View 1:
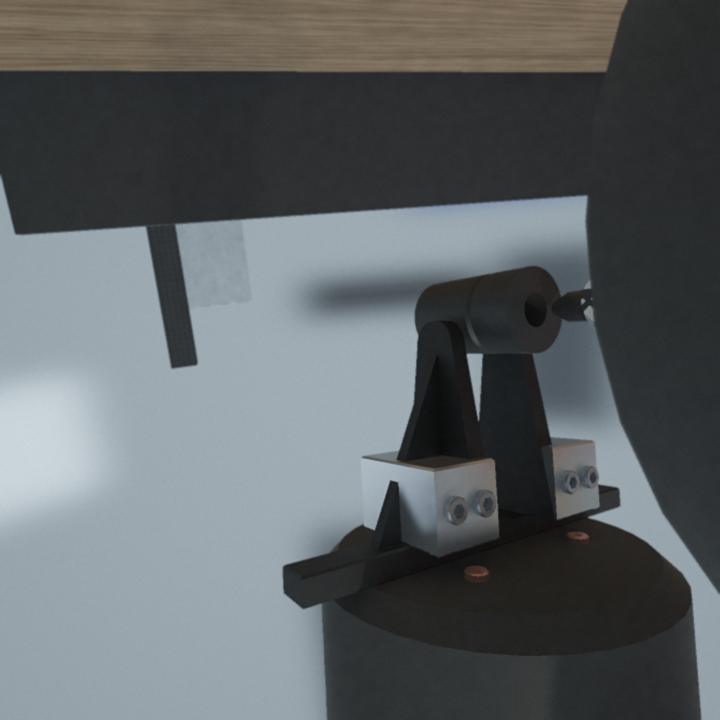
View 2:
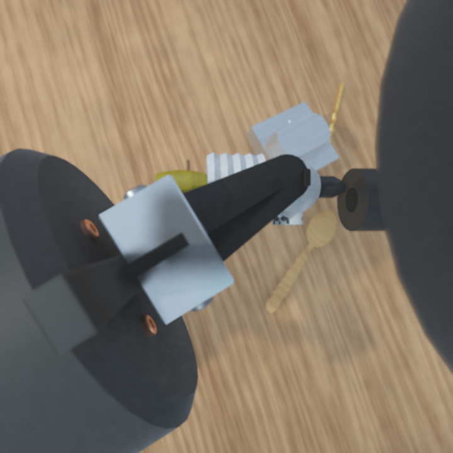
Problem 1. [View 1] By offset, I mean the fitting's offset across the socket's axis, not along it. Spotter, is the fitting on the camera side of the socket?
No

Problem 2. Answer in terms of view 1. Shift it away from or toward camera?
Toward

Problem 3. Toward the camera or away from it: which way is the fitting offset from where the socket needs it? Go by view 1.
Away
